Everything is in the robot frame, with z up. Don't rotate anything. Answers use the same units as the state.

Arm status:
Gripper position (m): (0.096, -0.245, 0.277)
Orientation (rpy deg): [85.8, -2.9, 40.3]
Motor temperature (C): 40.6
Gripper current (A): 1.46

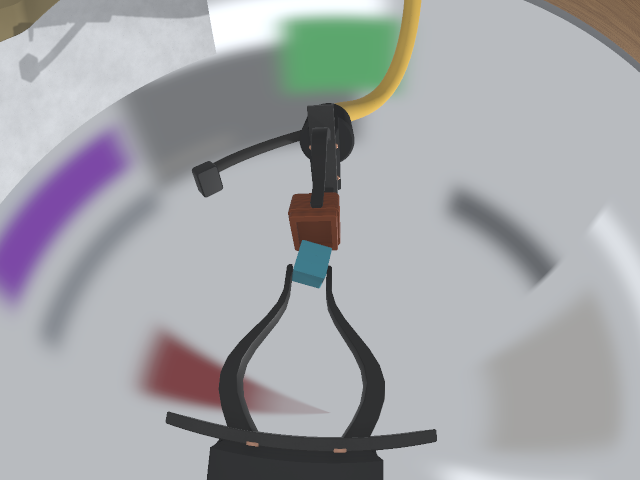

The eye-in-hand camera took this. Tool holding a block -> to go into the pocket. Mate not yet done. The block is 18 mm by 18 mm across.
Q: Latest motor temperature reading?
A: 40.6 C
